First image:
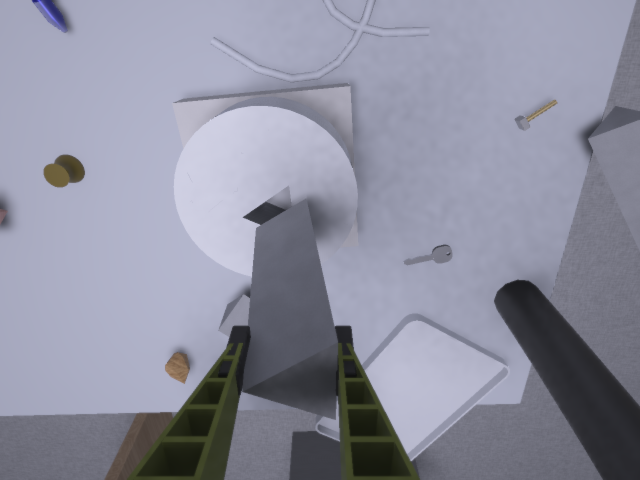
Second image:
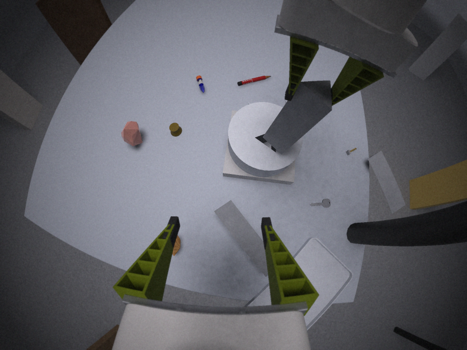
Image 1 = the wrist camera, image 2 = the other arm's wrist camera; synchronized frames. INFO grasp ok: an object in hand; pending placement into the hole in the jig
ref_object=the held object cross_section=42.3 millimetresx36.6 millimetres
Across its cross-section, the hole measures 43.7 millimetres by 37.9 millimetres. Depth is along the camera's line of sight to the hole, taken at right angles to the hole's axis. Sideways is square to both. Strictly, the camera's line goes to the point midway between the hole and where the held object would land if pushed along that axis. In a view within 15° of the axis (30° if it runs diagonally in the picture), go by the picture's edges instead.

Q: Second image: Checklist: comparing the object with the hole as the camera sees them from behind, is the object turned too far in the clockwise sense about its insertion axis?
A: Yes

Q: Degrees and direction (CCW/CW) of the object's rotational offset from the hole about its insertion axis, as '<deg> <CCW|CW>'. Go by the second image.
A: 5 CW

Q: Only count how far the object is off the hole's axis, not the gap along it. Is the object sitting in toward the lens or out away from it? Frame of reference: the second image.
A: in

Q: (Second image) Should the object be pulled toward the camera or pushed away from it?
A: pushed

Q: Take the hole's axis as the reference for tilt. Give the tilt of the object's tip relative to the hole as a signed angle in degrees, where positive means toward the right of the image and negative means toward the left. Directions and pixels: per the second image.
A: -6°

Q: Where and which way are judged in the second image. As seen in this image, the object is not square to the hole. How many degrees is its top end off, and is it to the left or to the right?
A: 6 degrees, to the right

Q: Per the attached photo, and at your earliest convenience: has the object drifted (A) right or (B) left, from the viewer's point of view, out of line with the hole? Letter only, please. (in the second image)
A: A
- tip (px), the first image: [290, 226]
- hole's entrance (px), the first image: [275, 214]
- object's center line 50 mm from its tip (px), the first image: [293, 261]
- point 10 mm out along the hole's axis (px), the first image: [274, 220]
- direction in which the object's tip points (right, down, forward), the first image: [-0.11, -0.45, 0.88]
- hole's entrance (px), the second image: [269, 139]
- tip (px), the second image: [276, 141]
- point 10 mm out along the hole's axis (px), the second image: [270, 137]
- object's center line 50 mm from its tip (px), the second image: [287, 128]
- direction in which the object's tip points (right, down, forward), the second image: [-0.13, 0.21, 0.97]
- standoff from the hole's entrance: 10.2 mm
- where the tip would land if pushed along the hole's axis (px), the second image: [275, 143]
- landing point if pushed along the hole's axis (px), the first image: [290, 220]
